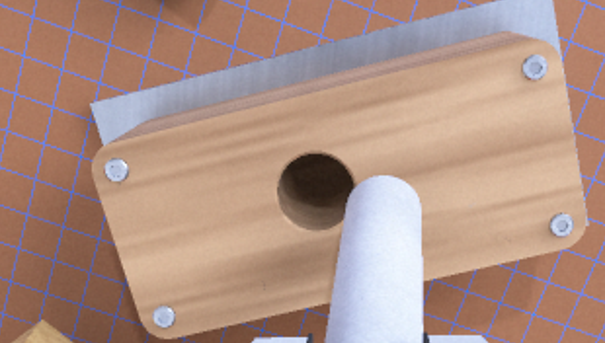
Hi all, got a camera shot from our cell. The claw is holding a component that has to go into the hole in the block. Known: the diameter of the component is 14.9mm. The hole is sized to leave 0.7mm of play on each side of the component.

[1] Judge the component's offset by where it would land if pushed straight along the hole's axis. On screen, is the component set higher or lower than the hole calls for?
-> lower

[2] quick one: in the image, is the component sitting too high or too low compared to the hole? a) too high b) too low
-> b

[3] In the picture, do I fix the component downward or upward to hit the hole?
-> Fix it upward in the picture.

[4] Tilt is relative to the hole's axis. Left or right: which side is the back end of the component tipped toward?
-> Left

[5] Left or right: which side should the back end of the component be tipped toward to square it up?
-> Right

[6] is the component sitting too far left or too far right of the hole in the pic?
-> too far right

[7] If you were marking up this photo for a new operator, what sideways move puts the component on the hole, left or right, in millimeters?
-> Left, 13.9 mm

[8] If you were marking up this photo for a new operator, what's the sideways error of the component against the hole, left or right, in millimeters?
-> Right, 13.9 mm

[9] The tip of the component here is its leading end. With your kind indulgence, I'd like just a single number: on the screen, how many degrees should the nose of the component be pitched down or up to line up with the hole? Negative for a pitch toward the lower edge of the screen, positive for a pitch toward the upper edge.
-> -10°

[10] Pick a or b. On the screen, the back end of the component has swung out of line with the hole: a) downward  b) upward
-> a
